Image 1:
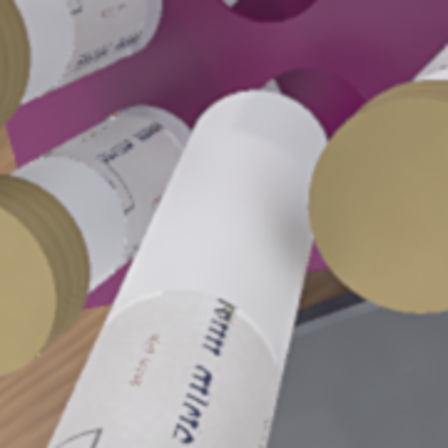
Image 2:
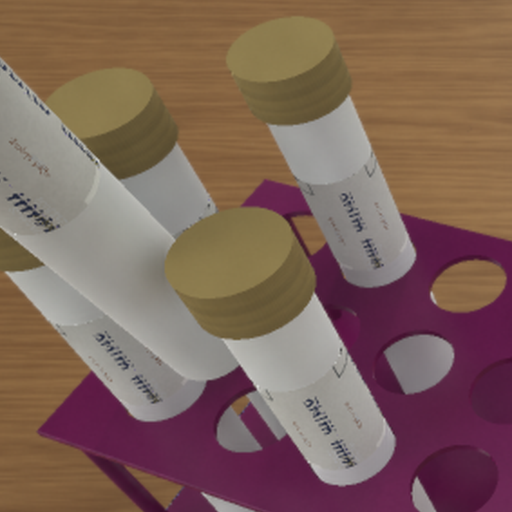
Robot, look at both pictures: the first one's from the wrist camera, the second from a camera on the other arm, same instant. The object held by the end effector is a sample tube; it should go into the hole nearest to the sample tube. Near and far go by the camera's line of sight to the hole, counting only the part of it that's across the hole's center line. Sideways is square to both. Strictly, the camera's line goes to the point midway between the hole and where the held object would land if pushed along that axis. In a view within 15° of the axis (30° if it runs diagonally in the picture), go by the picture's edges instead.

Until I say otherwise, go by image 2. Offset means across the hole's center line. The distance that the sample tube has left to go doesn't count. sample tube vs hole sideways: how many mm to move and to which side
2.0 mm, left

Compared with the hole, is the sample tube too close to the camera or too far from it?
Too far

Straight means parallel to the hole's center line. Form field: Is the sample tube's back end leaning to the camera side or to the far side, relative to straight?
The back end leans 9.8° to the camera side.

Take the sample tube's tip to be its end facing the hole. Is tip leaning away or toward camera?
away

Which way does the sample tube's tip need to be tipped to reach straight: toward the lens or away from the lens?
Toward the lens, by 9.8°.

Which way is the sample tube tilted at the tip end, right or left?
Right

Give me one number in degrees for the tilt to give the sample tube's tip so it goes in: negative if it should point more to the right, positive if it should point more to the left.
+7.6°

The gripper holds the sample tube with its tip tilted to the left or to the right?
The tip is tilted to the right.
